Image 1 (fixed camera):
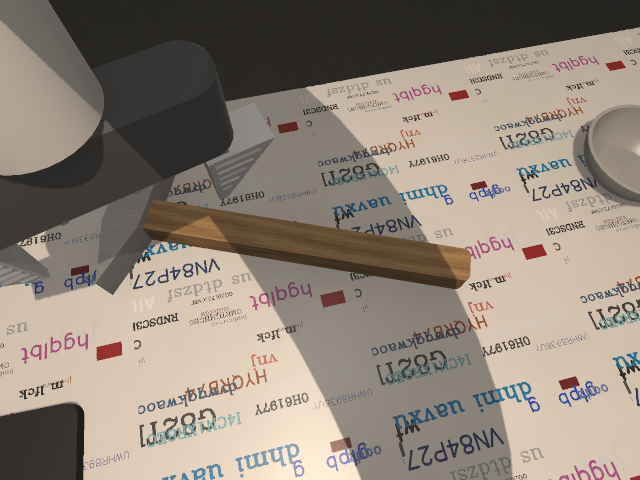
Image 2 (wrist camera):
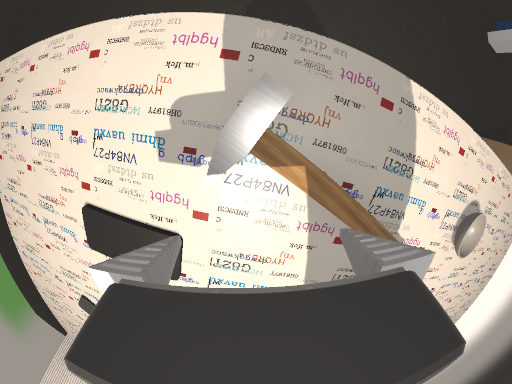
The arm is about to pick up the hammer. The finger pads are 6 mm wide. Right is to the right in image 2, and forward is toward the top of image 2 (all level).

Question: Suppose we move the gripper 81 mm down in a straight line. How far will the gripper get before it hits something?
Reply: About 64 mm
